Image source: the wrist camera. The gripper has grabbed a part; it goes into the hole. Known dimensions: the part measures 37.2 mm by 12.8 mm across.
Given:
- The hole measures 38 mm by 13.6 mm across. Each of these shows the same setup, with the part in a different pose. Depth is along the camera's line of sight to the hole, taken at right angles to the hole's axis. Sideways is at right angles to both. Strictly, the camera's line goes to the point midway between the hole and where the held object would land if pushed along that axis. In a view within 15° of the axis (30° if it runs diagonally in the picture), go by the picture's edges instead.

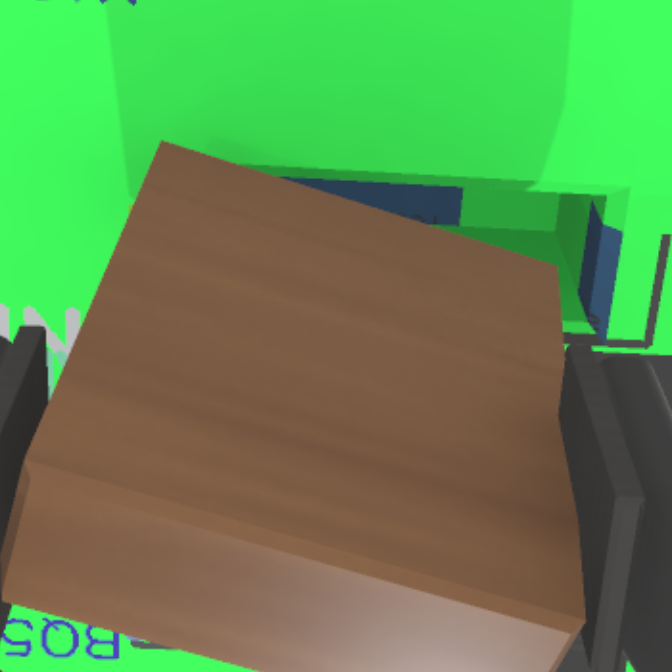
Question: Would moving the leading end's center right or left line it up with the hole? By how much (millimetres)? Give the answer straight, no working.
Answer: Right, 5.7 mm
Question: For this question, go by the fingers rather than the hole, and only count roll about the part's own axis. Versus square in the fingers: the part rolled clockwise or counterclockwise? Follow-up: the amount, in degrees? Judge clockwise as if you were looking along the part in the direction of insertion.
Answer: Clockwise, 15°
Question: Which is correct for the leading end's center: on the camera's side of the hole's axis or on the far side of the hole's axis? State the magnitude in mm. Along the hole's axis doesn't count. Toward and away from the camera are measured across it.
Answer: Camera's side, 2.0 mm
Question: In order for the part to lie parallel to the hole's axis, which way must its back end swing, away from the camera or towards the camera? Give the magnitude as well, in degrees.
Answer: Towards, 8°
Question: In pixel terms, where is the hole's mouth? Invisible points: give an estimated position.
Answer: (402, 256)
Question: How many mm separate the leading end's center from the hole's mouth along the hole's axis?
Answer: 3.5 mm

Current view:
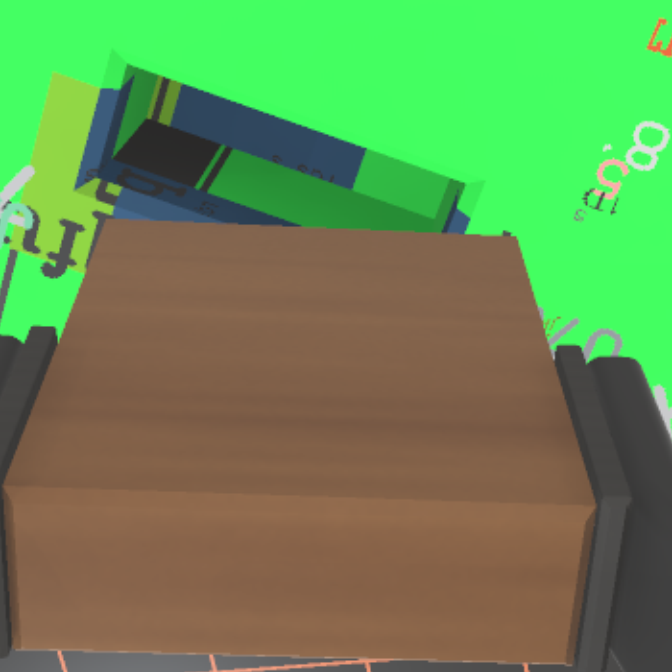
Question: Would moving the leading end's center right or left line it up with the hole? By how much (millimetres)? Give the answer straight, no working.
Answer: Left, 6.9 mm
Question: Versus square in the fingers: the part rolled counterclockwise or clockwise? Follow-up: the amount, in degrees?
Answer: 0°
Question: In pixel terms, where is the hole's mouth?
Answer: (276, 185)
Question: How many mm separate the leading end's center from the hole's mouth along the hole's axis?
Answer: 20.5 mm

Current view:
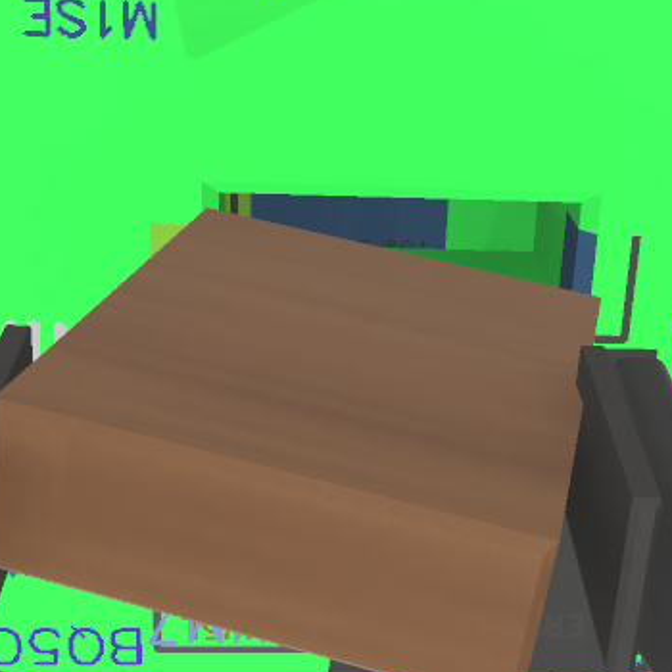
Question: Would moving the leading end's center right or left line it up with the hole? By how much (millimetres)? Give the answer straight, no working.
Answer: Right, 1.9 mm
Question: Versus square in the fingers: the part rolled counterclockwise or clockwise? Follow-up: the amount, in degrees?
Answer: Clockwise, 6°
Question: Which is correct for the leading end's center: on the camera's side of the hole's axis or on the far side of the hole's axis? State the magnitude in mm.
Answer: Camera's side, 1.6 mm
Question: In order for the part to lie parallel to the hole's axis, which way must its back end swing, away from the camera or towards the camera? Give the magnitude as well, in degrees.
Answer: Away, 4°
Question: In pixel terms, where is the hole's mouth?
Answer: (399, 264)
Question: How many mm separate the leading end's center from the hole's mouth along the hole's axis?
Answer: 15.9 mm

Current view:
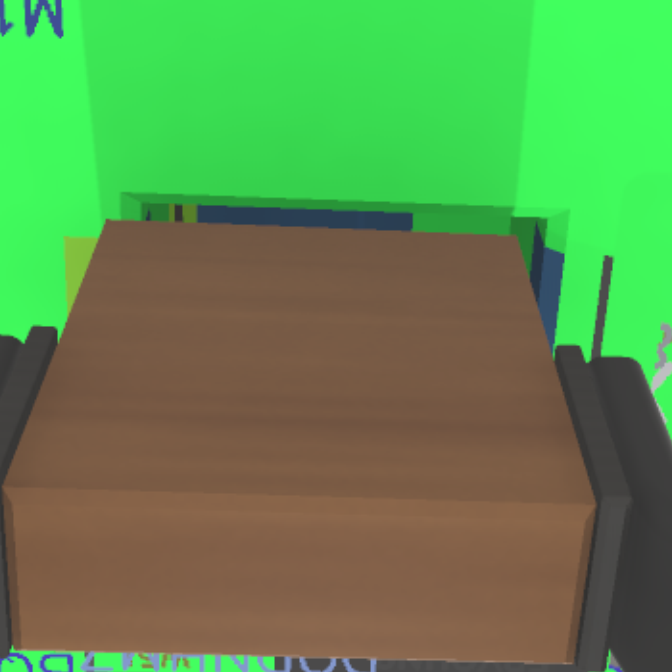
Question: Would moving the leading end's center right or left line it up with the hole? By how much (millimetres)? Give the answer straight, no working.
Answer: Right, 3.0 mm
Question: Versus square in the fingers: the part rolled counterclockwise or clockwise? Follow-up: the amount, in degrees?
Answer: 0°
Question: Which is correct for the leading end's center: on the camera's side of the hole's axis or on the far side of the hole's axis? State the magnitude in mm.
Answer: Camera's side, 0.2 mm
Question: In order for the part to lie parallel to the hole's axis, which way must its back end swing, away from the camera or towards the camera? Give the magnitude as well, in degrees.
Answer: 0°
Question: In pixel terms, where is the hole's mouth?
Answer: (343, 283)
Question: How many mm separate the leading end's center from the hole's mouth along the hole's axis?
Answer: 1.3 mm

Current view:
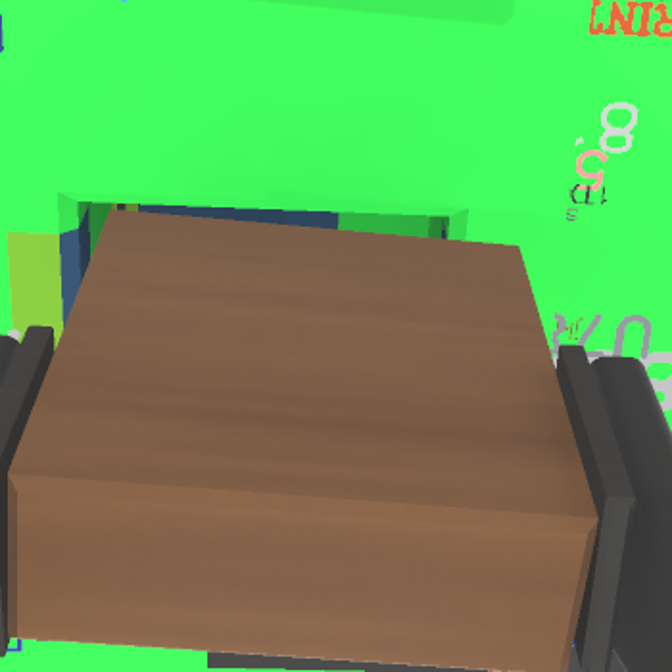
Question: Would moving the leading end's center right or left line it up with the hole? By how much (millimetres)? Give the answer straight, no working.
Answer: Left, 4.8 mm
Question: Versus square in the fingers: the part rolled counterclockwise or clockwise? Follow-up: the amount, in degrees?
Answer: Clockwise, 3°
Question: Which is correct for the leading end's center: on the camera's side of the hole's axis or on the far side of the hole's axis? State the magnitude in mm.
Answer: Camera's side, 5.5 mm
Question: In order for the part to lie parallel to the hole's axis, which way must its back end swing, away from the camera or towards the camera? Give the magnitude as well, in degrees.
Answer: 0°
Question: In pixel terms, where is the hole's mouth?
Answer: (262, 275)
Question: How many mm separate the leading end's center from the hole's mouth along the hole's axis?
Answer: 13.1 mm

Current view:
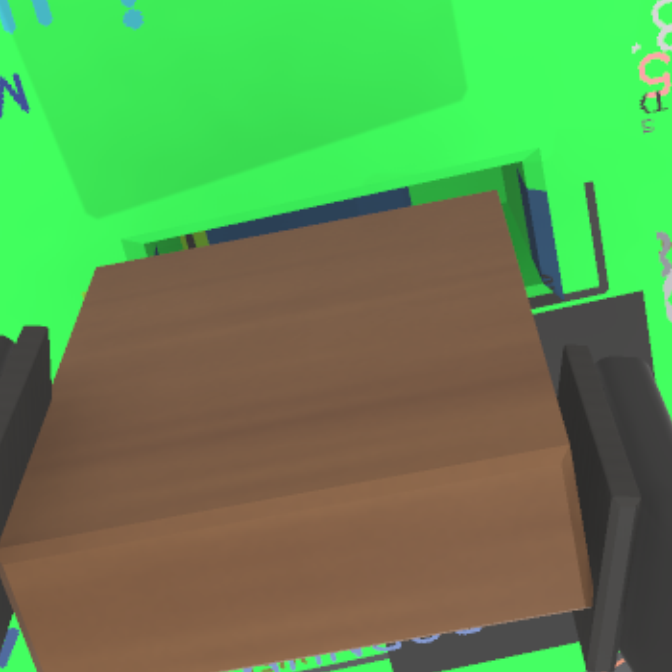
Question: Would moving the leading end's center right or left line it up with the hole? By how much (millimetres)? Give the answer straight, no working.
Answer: Right, 3.8 mm
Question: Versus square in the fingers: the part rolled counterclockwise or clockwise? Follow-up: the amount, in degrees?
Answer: Counterclockwise, 14°
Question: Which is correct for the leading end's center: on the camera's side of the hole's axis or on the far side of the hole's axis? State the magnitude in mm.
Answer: Camera's side, 2.1 mm
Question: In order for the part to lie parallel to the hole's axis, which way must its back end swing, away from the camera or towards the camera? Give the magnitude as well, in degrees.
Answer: 0°
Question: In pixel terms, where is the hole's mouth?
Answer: (347, 270)
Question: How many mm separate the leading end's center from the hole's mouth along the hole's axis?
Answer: 7.4 mm

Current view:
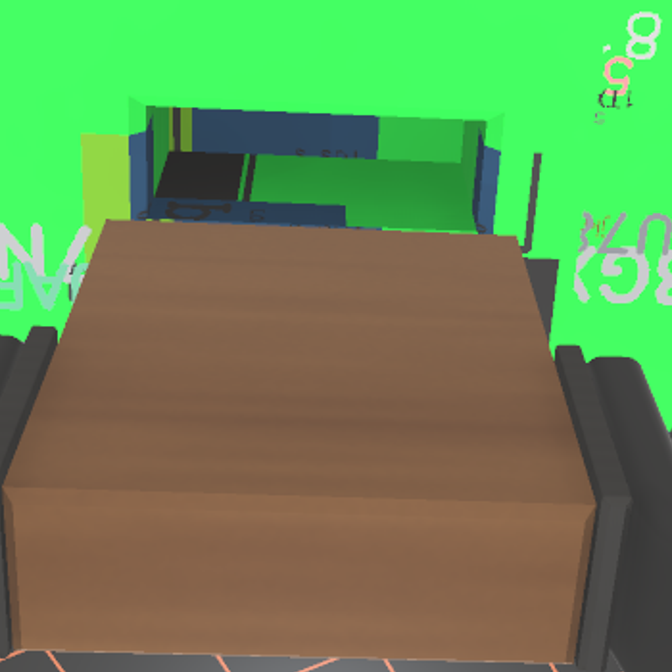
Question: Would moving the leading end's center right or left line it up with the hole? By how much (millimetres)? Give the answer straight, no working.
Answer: 0.0 mm
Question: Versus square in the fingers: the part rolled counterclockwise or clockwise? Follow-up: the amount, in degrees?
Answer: 0°
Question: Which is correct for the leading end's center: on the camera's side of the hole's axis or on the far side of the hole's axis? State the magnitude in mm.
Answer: 0.0 mm
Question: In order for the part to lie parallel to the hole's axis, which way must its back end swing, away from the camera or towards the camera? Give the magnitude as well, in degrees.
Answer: 0°
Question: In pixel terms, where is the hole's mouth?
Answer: (314, 175)
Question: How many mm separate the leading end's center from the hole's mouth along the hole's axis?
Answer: 28.6 mm

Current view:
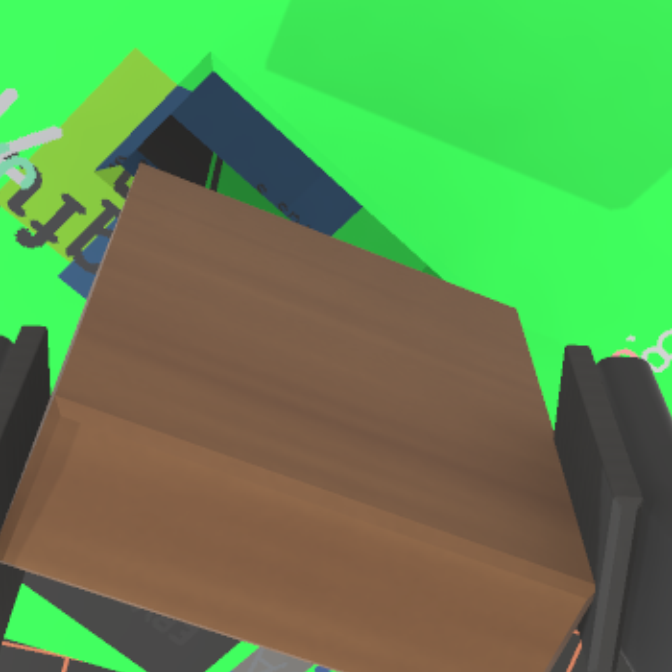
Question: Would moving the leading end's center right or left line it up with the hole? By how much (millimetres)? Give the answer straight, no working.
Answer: Left, 0.1 mm
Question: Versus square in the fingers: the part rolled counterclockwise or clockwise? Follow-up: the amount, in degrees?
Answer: Clockwise, 21°
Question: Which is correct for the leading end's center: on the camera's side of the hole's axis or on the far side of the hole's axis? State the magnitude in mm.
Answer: Camera's side, 0.2 mm
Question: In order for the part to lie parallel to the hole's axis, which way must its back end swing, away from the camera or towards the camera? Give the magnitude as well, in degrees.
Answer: Away, 1°
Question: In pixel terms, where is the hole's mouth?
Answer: (307, 250)
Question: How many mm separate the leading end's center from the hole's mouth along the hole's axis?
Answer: 10.2 mm
